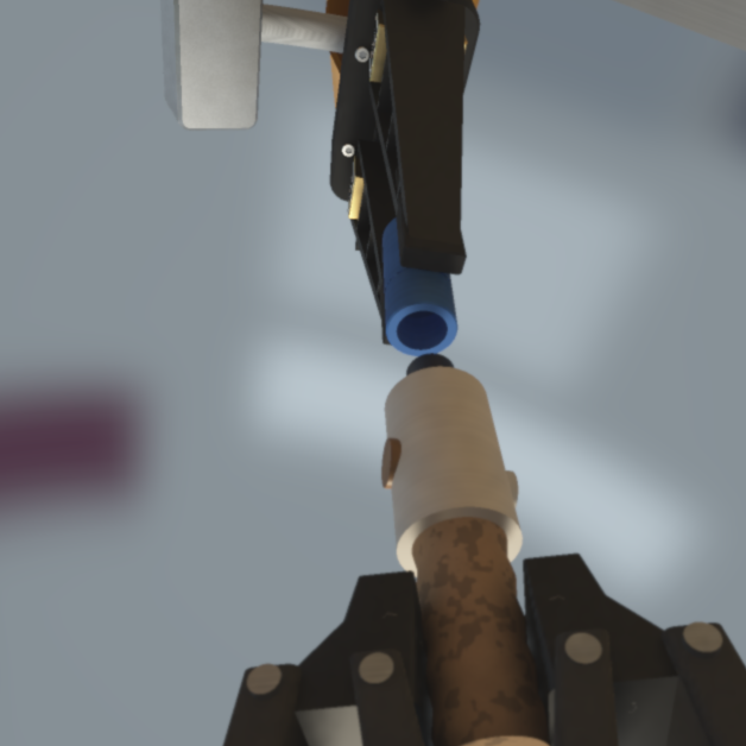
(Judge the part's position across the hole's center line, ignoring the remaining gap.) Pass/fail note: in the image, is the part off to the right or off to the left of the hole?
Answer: Off to the right

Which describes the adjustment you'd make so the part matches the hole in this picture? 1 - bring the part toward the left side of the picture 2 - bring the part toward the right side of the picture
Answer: 1

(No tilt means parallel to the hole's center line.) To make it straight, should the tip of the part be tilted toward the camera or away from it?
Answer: The tip should be tilted 5° toward the camera.

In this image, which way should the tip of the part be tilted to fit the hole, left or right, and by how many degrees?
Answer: Right, 2 degrees

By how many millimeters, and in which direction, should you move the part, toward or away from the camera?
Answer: 3 mm toward the camera
